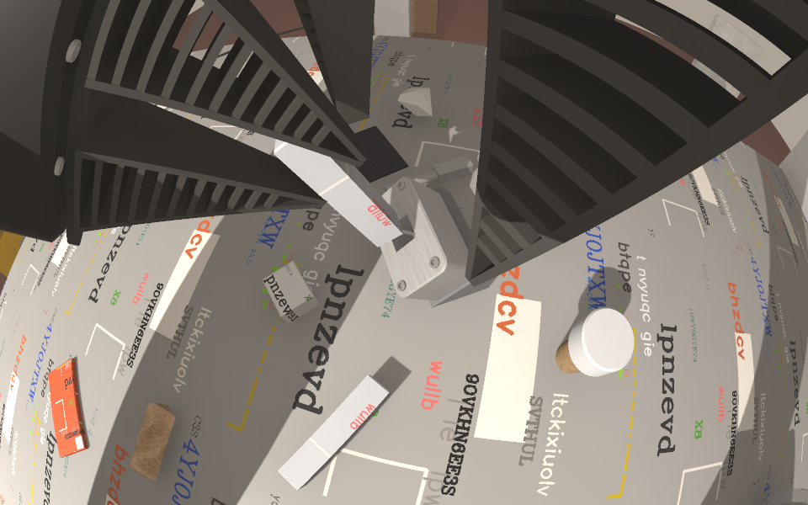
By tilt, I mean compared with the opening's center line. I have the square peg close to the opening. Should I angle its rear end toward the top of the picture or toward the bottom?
Bottom
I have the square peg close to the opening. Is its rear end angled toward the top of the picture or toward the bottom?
Top
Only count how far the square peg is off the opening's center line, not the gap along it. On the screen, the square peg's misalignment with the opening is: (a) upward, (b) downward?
(b) downward
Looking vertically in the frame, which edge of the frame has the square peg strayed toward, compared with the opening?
The bottom edge
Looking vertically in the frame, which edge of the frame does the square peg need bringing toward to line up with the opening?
The top edge
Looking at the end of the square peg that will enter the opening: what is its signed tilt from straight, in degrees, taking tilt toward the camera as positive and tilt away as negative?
-5°
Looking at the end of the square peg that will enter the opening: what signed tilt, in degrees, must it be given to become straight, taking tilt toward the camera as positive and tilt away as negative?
5°
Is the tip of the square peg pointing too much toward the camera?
No
